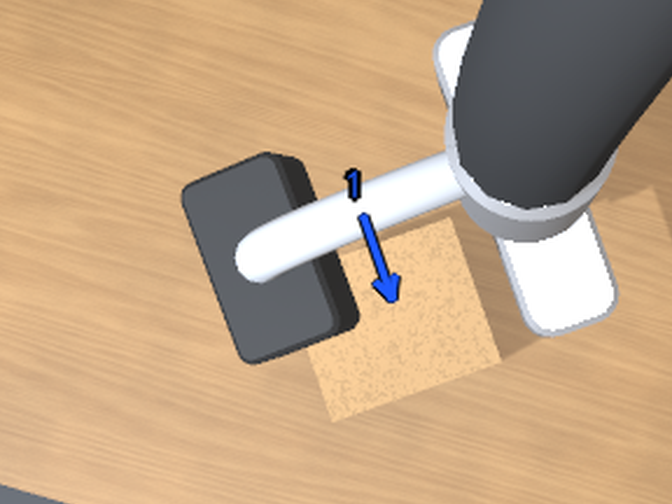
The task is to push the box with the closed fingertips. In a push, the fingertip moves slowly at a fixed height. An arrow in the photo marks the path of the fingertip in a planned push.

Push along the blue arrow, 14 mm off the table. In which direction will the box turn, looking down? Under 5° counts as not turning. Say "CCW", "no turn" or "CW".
no turn
